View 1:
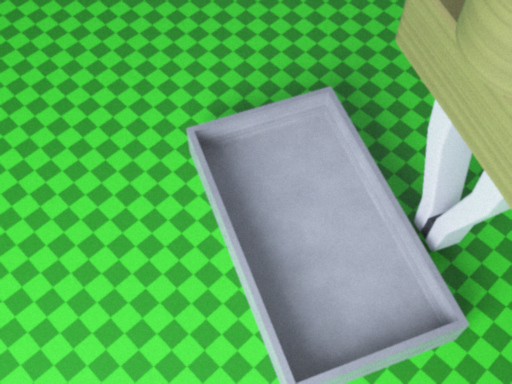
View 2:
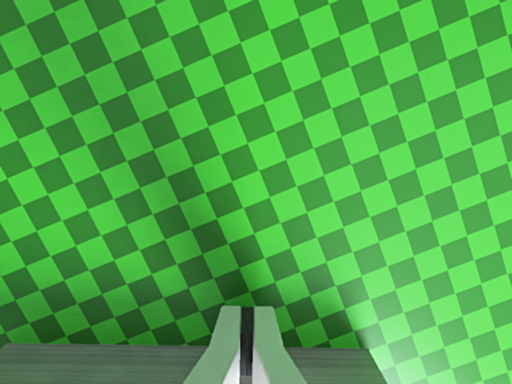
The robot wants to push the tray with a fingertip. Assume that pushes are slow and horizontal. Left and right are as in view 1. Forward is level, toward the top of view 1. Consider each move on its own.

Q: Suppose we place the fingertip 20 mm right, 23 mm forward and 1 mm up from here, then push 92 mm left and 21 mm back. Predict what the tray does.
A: It slides along with almost no turn.

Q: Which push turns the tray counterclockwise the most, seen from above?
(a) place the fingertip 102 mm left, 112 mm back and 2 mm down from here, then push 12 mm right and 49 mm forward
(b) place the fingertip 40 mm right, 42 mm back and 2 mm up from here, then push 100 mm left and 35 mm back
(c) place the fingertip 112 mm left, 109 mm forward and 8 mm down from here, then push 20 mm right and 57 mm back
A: (a)

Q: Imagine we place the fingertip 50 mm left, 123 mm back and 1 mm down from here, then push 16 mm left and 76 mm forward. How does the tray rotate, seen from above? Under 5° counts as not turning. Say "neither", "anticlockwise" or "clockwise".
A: neither

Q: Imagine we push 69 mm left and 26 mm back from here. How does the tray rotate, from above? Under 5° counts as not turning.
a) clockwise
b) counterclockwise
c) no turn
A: a

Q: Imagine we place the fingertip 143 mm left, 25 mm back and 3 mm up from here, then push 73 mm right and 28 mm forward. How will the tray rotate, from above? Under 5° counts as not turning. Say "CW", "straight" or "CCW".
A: straight

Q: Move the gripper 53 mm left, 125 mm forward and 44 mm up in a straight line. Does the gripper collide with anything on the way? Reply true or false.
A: false

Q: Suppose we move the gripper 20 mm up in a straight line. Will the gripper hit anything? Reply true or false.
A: false

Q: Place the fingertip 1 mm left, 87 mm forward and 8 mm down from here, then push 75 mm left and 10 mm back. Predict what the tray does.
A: It slides, and turns counterclockwise by about 15° (seen from above).

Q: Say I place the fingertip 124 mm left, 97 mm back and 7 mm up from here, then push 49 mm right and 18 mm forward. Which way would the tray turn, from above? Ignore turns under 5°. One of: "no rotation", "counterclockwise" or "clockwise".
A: counterclockwise
